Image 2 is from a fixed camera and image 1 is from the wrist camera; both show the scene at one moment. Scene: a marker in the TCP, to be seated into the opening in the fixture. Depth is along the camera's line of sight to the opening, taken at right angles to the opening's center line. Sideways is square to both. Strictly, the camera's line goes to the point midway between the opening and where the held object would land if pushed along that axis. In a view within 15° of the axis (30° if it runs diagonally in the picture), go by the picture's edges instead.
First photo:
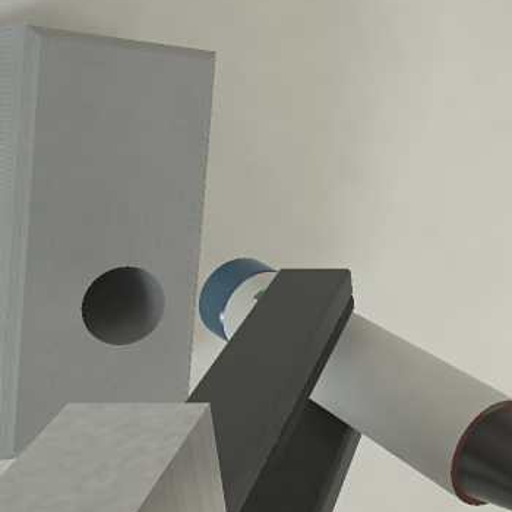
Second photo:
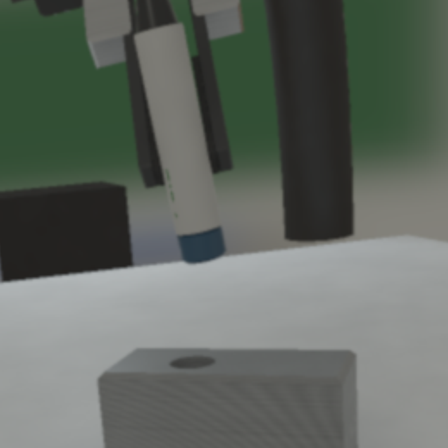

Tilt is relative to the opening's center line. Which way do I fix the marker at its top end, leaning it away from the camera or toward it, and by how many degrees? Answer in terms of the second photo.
Away from the camera, 3°
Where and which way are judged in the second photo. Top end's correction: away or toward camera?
away
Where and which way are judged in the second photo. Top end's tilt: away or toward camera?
toward
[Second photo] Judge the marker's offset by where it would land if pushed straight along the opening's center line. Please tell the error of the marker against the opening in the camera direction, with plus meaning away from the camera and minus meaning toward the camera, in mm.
-7.9 mm
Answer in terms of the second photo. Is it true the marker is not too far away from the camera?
Yes
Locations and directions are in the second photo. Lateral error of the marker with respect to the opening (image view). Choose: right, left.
Right
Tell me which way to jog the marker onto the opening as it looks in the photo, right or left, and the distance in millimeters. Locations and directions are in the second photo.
Left, 5.9 millimeters
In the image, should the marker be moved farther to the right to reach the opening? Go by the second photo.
No
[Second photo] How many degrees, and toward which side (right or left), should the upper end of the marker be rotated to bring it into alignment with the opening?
8° to the right
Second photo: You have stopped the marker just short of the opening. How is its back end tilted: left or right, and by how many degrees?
Left, 8°
